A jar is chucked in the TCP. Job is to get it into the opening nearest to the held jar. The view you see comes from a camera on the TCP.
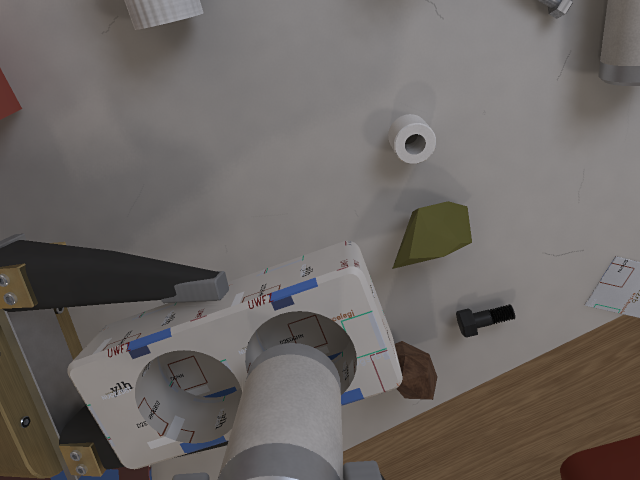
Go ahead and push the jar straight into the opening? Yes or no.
Yes. It's lined up and straight, so push it straight in.

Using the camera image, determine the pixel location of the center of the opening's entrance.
(301, 362)

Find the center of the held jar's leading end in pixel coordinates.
(293, 381)

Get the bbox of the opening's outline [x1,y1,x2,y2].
[245, 311, 356, 409]

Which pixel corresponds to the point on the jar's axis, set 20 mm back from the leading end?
(289, 419)

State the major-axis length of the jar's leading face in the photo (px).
81

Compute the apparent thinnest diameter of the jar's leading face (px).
69

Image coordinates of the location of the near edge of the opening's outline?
(306, 311)

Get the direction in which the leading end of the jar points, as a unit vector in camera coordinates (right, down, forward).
[0.02, -0.30, 0.95]

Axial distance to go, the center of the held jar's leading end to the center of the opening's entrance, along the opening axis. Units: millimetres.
10.2 mm

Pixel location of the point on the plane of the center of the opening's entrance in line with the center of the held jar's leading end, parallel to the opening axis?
(295, 365)
